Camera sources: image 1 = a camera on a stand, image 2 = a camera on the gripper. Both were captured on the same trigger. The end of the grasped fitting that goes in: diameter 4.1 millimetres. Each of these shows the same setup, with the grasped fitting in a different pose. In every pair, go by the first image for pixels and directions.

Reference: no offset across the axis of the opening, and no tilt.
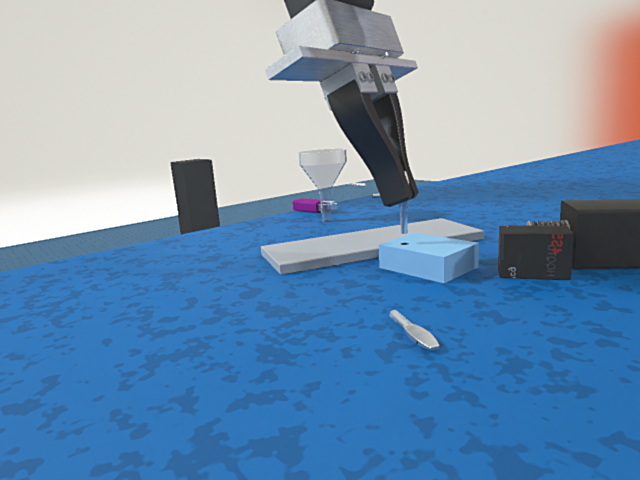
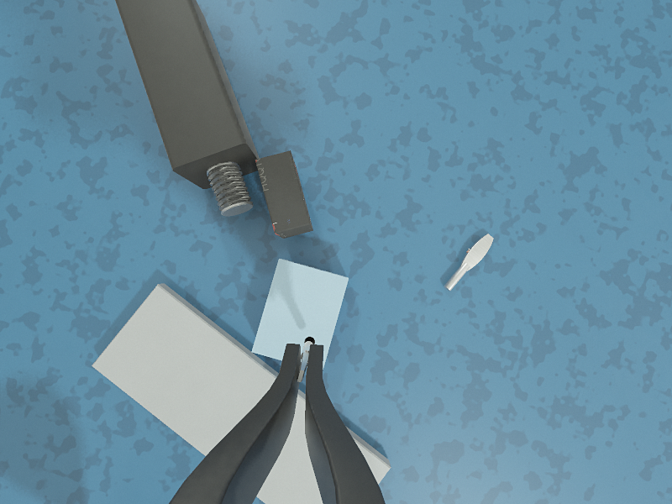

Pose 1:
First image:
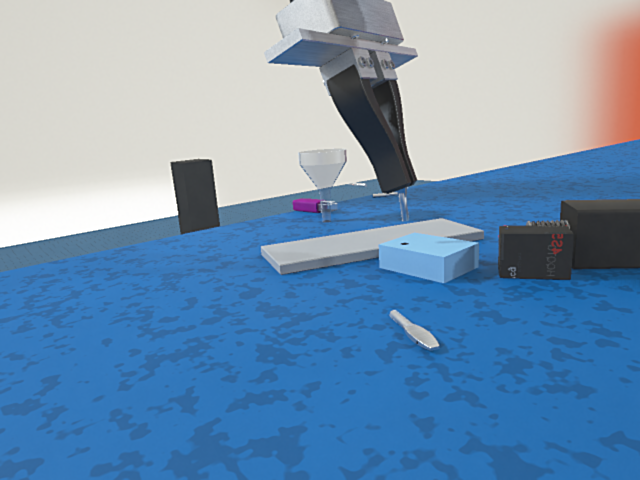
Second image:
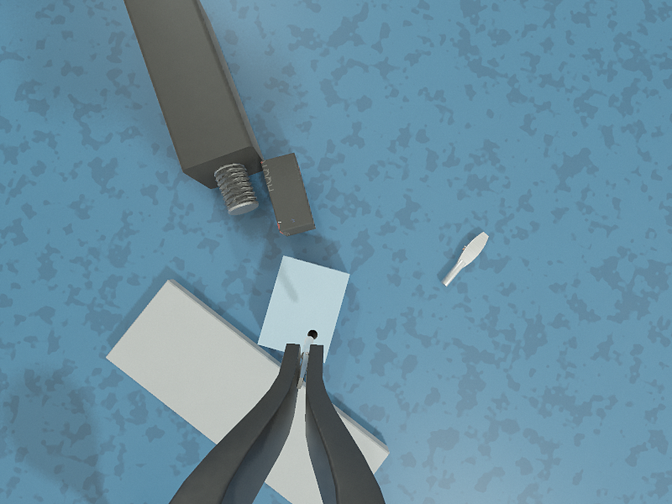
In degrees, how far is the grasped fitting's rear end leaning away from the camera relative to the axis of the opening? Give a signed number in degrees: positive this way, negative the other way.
3

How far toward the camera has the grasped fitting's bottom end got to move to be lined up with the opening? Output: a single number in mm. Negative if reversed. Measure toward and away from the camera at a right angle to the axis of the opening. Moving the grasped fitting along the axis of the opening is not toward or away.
0.3
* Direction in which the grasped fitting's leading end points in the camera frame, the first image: [0.16, 0.97, 0.17]
